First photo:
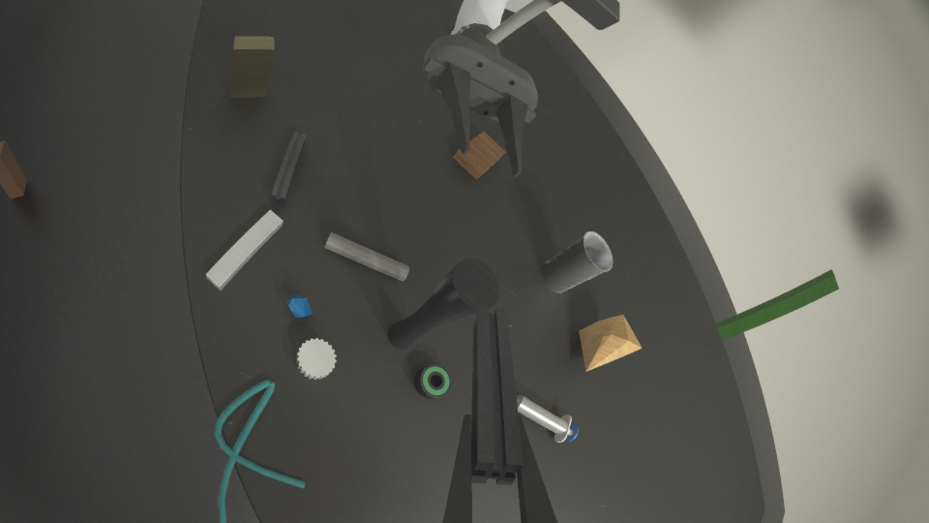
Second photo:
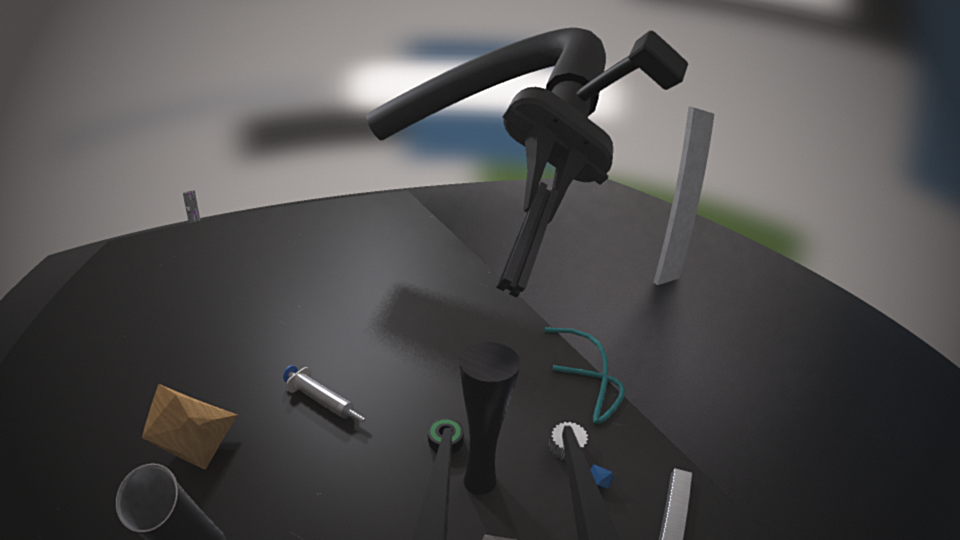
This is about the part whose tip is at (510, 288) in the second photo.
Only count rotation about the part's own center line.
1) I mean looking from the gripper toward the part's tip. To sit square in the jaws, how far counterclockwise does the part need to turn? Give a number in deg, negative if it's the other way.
9

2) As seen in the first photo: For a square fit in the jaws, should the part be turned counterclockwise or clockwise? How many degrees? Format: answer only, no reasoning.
counterclockwise, 9°
